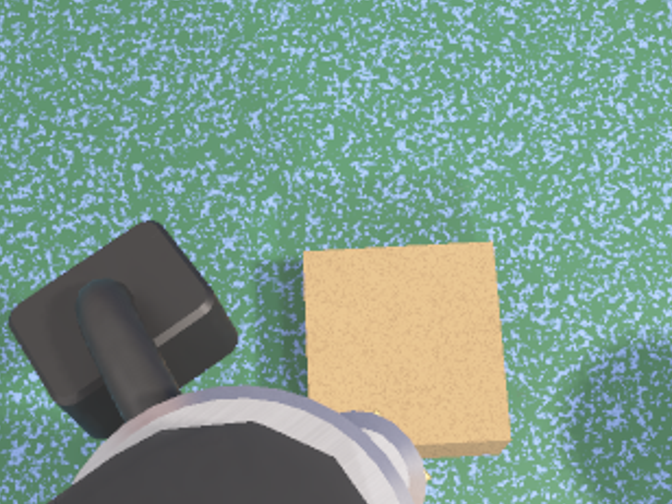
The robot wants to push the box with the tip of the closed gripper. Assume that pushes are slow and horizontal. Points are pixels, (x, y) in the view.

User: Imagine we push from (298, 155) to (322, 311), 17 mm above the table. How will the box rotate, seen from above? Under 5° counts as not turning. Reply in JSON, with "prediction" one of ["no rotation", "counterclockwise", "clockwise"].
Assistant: {"prediction": "counterclockwise"}
